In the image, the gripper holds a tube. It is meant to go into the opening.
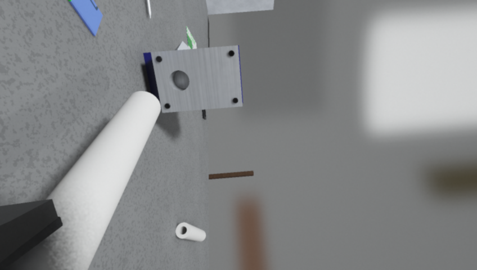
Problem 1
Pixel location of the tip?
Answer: (144, 106)
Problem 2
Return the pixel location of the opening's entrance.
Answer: (179, 80)
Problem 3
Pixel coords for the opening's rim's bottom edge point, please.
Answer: (180, 90)
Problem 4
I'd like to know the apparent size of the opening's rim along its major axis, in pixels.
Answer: 21 px
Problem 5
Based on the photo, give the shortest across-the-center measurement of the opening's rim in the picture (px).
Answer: 19 px
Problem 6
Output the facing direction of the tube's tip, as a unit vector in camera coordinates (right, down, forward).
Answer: [-0.10, -0.54, 0.84]
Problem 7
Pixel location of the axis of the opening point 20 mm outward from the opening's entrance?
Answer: (172, 83)
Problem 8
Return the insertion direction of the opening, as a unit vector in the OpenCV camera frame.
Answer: [-0.03, -0.31, 0.95]
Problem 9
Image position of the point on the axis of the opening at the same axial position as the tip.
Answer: (144, 93)
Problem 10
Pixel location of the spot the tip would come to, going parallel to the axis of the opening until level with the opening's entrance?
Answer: (178, 88)
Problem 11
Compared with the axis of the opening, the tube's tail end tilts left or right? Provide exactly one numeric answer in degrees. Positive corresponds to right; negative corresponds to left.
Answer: 4
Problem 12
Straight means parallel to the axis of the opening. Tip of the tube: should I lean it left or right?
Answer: Right.
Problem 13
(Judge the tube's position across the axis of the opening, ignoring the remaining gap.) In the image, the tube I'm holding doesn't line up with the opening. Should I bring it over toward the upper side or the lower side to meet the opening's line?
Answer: upper
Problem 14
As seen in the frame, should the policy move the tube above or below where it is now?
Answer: Above
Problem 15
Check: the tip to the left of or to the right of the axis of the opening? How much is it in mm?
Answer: Left, 0.9 mm
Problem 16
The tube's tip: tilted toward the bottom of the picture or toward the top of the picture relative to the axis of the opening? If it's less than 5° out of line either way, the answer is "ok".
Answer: Up
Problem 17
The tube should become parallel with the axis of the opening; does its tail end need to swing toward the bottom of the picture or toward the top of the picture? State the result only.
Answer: Up
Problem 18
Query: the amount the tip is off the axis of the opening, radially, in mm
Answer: 6.2 mm
